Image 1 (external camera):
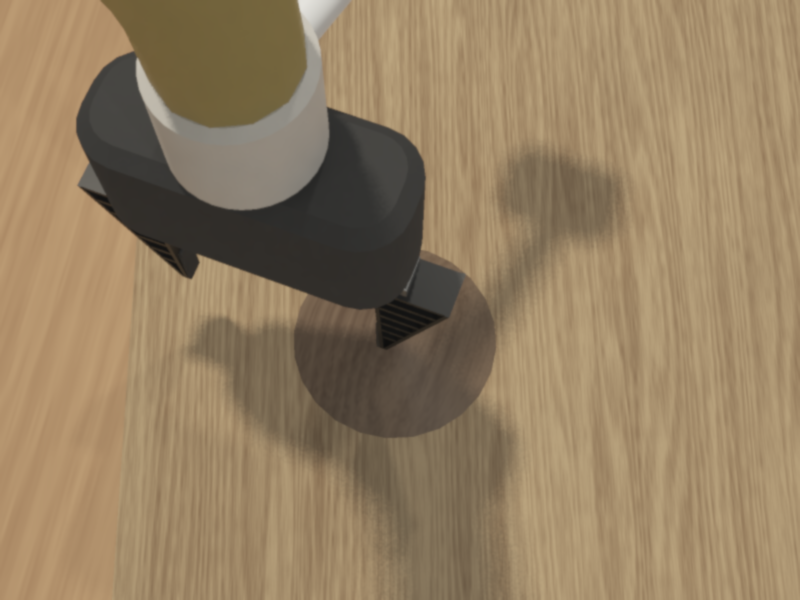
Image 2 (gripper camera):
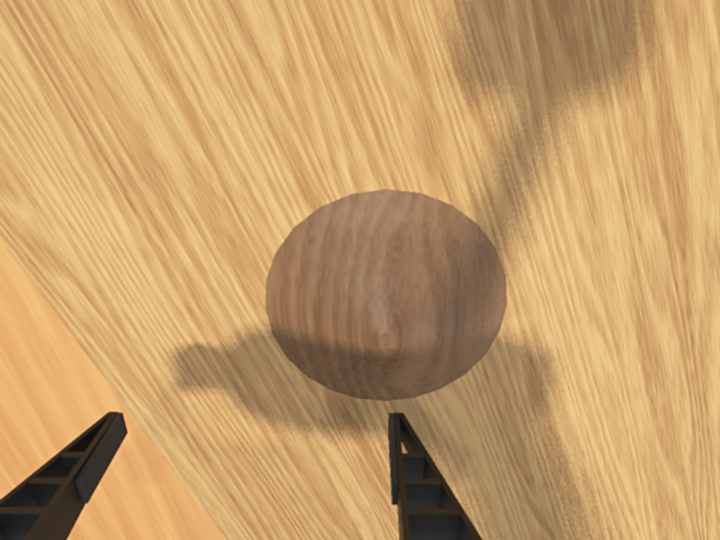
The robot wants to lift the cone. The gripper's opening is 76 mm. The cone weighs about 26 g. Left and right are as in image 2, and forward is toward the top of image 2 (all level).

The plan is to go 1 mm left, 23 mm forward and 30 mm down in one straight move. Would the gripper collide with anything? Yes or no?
Yes
